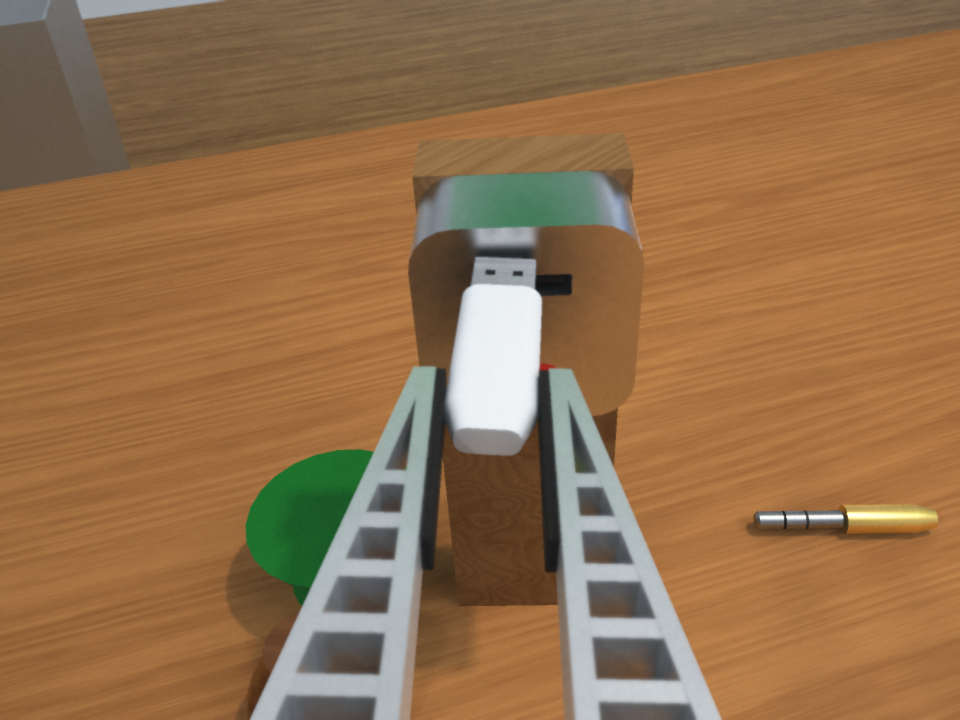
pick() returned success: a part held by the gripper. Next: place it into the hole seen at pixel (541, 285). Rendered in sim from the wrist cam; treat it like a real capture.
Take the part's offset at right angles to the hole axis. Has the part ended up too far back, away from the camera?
No

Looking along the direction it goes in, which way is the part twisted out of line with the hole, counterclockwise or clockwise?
It's twisted 3° clockwise out of line.

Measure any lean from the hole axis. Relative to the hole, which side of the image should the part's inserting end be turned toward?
Left

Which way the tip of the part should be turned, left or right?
It should be turned to the left.

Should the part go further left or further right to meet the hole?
right
